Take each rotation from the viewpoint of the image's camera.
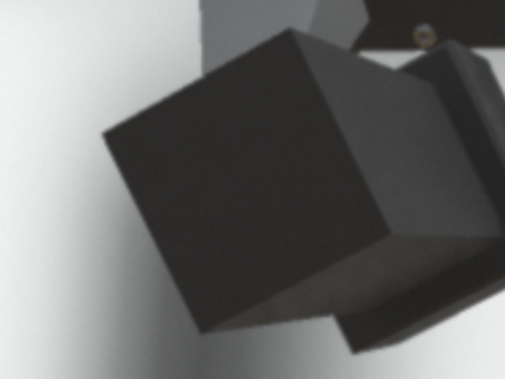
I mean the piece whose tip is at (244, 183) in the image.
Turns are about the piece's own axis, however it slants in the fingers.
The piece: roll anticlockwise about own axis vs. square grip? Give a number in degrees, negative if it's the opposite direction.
27
